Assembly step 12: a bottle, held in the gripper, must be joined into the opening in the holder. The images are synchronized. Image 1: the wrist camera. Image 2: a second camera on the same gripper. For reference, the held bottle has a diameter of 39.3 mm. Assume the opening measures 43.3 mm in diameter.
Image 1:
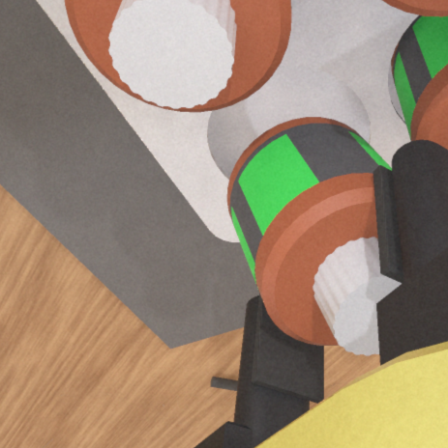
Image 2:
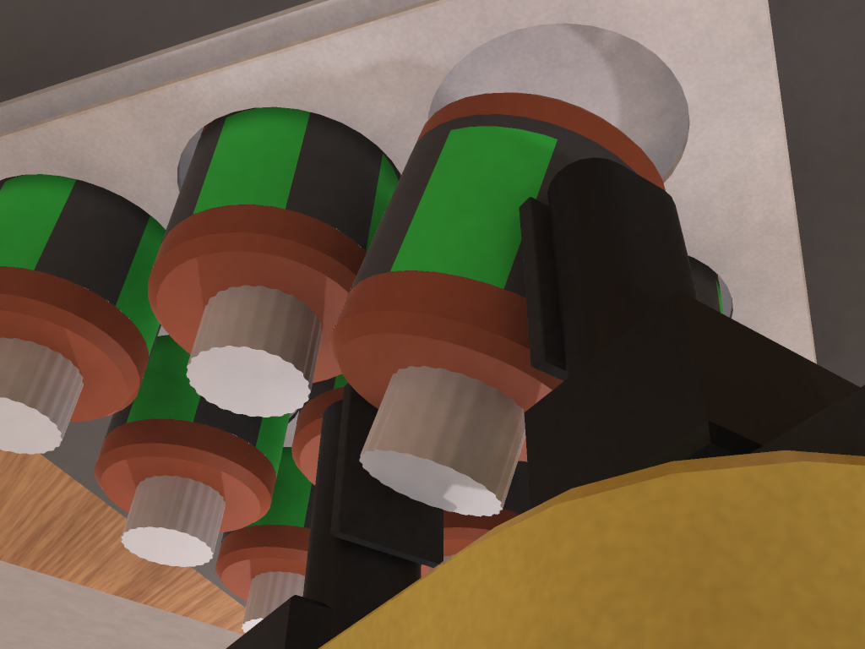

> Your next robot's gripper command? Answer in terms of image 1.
Tilt the bottle's back end 15° left and 11° farther from the camera, pivoting on its leading end. Move the bottle 2.5 mm left and 4.5 mm closer to the camera. Then slide it straight in.
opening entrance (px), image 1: (289, 139)
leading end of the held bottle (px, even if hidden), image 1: (302, 187)
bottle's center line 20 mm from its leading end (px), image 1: (327, 227)
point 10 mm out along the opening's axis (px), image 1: (290, 162)
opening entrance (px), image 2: (555, 136)
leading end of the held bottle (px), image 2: (541, 175)
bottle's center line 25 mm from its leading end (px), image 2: (492, 311)
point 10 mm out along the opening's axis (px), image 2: (555, 177)
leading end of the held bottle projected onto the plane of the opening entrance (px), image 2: (542, 114)
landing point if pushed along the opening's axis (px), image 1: (299, 152)
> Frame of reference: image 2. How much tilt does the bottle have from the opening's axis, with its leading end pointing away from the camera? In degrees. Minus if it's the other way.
-10
